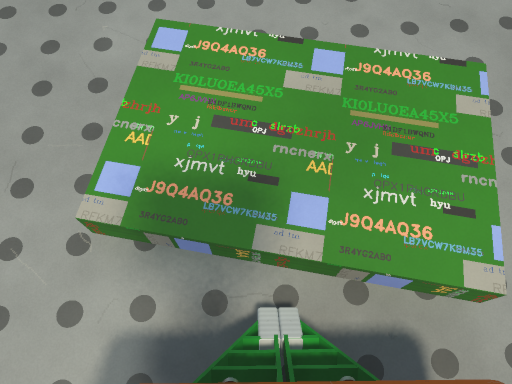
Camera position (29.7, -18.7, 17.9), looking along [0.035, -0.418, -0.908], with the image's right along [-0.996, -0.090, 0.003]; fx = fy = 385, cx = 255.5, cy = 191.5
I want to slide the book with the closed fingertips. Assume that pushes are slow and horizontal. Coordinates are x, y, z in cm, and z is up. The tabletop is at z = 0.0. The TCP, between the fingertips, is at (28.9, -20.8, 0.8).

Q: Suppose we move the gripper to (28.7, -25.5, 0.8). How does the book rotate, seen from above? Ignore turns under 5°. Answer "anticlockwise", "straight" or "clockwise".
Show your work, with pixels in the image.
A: The push goes from (277, 315) to (289, 214).
In the image, it goes mostly up.
The center of mass is at (299, 144).
The push's line passes through the center of mass.
Pushing up, through the center of mass, slides it with almost no turn.
Answer: straight
